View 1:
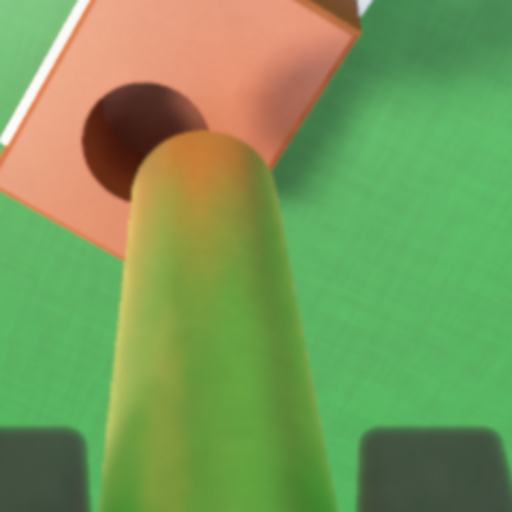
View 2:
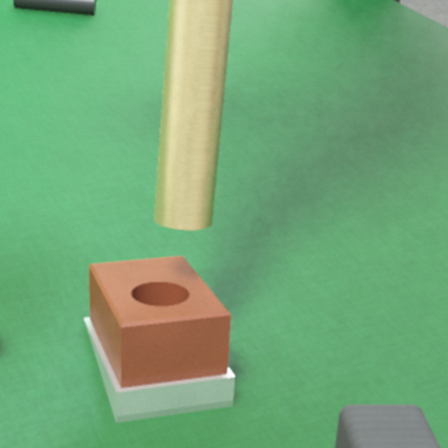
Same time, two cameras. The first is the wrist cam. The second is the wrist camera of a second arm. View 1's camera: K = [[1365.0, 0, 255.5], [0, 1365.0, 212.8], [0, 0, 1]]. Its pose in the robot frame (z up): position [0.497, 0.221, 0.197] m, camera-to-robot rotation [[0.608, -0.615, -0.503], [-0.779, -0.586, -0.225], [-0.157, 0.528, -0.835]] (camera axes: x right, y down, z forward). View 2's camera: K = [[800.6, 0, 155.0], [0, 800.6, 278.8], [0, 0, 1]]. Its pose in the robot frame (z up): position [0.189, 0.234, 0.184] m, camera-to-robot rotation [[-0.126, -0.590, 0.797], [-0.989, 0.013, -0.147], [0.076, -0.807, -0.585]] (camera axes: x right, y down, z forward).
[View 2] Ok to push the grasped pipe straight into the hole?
No. Tilt the grasped pipe's back end 3° left and 5° closer to the camera, pivoting on its tip. Move the grasped pipe 7 mm left and 8 mm closer to the camera. Then push it straight in.
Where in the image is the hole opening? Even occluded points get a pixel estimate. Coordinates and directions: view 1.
(146, 144)
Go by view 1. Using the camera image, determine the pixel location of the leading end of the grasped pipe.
(204, 199)
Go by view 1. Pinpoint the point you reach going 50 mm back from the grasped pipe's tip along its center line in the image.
(212, 374)
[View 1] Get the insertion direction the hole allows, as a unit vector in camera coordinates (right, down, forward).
[0.05, -0.37, 0.93]
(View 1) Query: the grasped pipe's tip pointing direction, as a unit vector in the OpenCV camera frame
[-0.05, -0.35, 0.94]
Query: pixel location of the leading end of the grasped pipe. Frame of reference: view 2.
(183, 221)
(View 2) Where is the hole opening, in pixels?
(160, 293)
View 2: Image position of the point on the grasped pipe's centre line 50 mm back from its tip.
(196, 61)
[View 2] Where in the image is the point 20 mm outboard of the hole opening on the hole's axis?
(161, 235)
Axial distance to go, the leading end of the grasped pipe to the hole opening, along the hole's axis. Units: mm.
22 mm
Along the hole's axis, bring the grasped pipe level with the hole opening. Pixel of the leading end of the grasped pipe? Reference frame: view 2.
(181, 284)
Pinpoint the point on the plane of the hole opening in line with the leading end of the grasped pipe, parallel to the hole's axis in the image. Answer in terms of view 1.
(216, 145)
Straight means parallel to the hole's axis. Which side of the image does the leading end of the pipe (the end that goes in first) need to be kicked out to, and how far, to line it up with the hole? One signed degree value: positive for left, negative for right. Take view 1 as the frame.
-5°
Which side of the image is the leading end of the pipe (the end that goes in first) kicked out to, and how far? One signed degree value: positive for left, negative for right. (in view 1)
5°
